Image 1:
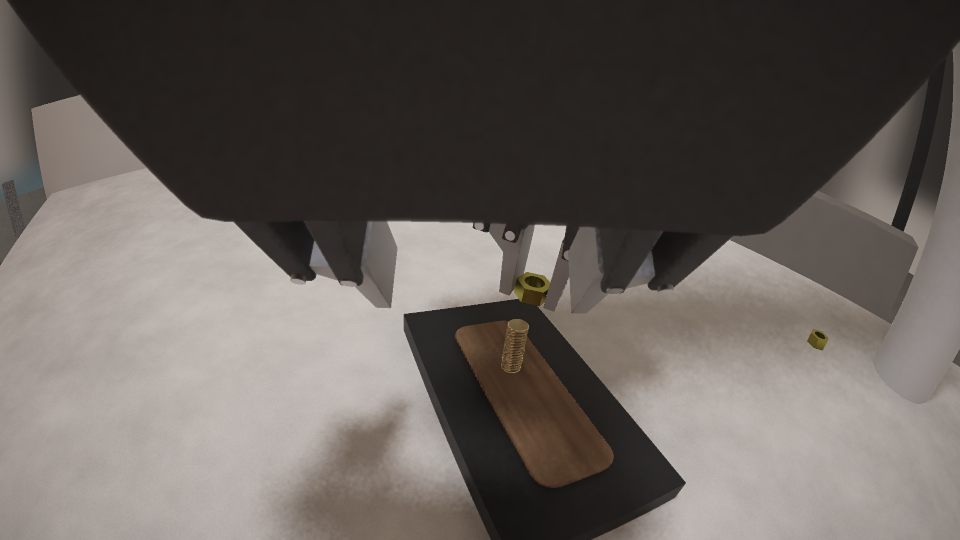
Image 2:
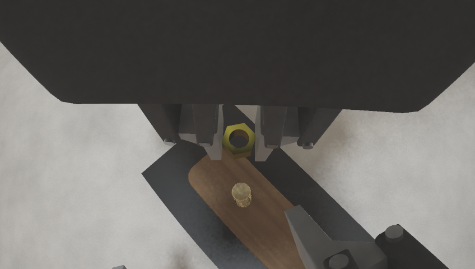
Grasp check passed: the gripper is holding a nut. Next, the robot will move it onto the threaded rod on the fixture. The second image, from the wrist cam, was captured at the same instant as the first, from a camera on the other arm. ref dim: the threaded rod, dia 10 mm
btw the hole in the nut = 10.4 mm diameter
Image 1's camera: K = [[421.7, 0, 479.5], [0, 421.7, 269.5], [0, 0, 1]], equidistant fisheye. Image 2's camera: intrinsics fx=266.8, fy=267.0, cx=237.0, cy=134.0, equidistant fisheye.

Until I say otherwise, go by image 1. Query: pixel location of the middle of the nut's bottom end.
[531, 295]
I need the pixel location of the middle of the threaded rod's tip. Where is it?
[518, 324]
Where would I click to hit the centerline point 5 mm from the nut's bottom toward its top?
[533, 287]
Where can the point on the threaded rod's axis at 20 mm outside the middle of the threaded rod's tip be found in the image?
[524, 286]
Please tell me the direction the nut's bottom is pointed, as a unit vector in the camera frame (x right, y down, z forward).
[-0.15, 0.85, 0.51]
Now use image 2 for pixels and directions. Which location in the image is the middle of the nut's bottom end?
[238, 144]
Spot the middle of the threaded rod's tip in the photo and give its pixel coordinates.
[241, 191]
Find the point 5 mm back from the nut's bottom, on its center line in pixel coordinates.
[238, 140]
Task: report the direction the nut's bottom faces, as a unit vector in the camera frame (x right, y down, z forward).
[-0.01, 0.38, 0.92]
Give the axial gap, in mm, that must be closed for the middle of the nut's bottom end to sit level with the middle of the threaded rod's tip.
0.7 mm
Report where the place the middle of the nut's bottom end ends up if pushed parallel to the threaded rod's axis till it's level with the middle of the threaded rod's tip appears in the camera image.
[238, 144]
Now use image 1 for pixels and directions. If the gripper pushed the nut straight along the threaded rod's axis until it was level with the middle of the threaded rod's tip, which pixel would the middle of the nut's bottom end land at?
[530, 297]
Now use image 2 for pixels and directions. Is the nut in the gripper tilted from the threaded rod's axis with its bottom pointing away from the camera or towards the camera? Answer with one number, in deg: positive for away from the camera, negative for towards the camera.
2.1
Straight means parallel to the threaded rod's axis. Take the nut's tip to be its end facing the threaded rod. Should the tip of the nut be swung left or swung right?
It should be swung right.
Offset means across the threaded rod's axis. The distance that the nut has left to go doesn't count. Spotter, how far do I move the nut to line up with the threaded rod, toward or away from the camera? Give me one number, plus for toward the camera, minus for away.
+25.7 mm
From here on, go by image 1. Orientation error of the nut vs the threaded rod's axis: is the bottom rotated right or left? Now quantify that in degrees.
3.9° left
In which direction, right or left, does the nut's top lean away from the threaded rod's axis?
Right
